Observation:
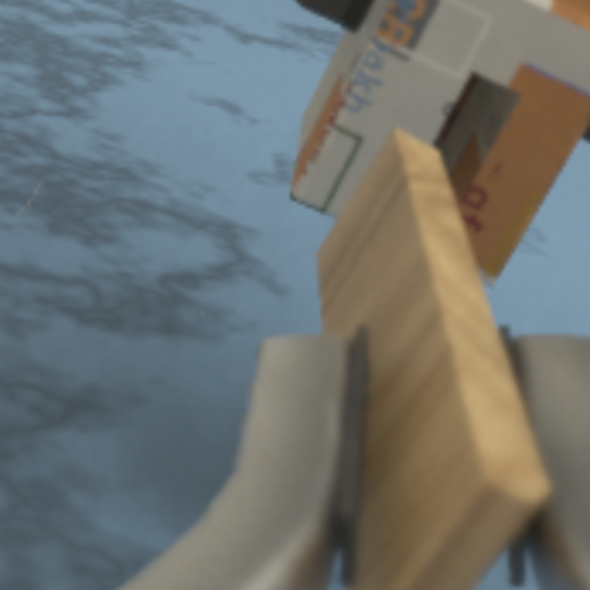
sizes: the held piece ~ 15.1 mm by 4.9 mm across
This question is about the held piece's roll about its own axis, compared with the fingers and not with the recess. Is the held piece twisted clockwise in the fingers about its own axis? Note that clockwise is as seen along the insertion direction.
yes
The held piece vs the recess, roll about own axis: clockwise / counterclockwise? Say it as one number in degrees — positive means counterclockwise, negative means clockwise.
-5
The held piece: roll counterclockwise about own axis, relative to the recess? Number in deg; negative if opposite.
-5
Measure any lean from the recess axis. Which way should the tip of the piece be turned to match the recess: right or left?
Right
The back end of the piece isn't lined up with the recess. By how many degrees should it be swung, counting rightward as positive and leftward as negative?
-5°
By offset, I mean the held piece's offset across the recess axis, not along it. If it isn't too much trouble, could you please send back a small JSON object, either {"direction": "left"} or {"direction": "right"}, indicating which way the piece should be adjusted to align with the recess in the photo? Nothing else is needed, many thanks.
{"direction": "right"}
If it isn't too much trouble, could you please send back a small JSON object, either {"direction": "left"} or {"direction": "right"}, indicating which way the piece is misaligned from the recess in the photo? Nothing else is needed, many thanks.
{"direction": "left"}
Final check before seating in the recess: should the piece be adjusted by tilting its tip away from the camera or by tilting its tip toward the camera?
It should be adjusted by tilting its tip 2° toward the camera.
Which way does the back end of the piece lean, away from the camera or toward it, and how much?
Toward the camera, 2 degrees.
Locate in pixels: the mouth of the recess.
[461, 147]
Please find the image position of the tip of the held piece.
[375, 199]
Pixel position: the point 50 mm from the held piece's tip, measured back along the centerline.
[434, 499]
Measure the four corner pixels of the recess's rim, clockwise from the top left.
[471, 70], [522, 94], [451, 220], [402, 198]
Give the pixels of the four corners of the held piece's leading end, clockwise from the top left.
[396, 134], [426, 150], [355, 262], [325, 247]
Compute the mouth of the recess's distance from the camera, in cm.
14.4 cm
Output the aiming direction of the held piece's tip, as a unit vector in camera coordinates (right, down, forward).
[-0.11, -0.32, 0.94]
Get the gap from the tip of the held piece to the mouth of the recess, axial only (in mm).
12 mm
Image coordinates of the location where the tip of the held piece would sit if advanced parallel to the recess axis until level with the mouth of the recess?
[376, 150]
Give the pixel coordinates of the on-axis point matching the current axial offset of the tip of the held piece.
[467, 195]
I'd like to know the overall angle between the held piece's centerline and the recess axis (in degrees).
5 degrees
